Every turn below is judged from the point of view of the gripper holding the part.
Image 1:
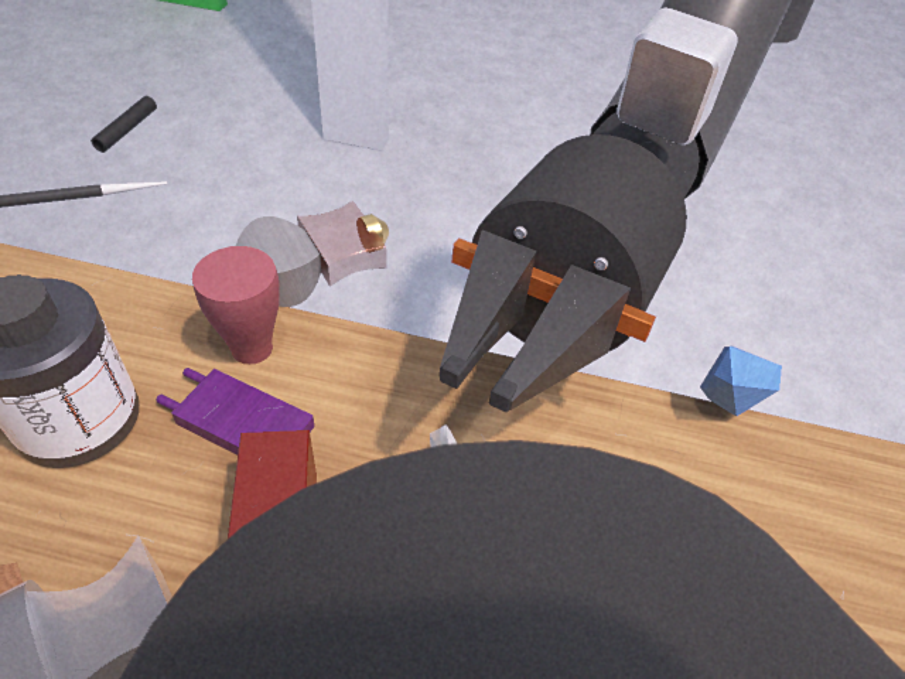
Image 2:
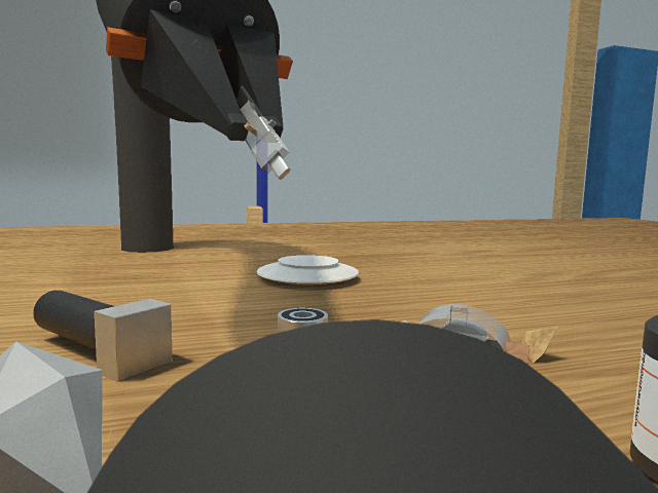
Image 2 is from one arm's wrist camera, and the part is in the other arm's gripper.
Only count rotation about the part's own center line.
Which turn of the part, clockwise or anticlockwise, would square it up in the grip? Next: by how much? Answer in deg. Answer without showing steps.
31° clockwise
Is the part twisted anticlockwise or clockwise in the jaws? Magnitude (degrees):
31° anticlockwise
